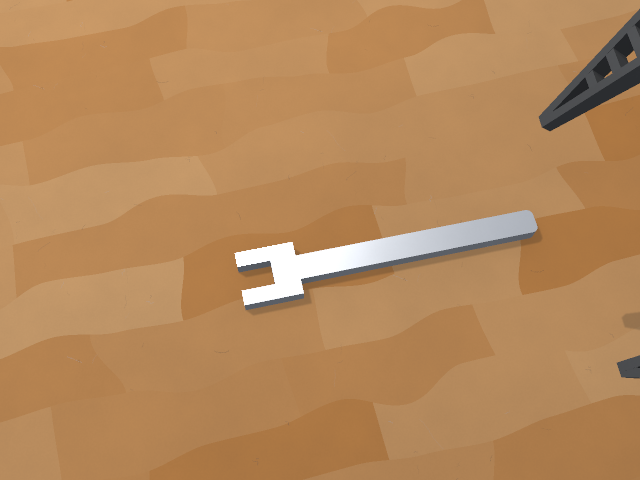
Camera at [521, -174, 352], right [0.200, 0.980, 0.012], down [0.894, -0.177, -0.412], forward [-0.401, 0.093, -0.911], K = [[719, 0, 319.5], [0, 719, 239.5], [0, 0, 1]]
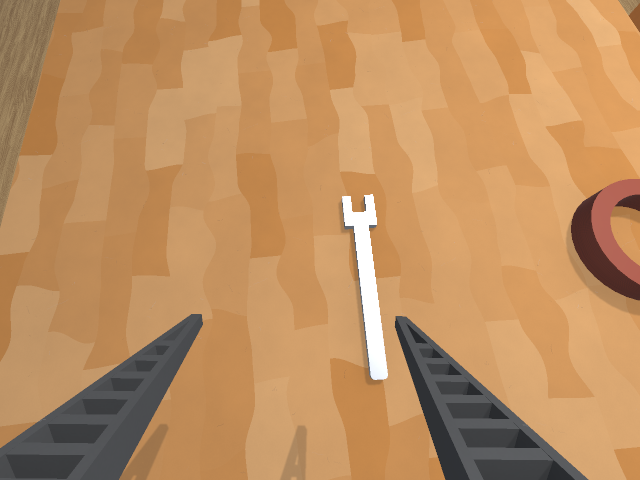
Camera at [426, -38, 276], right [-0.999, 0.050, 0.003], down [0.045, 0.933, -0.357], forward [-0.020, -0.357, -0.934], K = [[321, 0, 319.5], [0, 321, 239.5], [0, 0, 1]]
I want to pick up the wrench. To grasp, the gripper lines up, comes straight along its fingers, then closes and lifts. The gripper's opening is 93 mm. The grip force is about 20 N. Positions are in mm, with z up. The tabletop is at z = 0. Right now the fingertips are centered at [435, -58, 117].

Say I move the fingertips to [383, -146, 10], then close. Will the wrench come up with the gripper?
No

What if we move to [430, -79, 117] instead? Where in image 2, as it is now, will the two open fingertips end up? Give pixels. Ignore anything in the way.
[215, 276] and [399, 278]

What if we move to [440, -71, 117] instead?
[194, 293] and [381, 295]

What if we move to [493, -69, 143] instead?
[42, 289] and [266, 291]

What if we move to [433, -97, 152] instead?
[186, 213] and [404, 215]
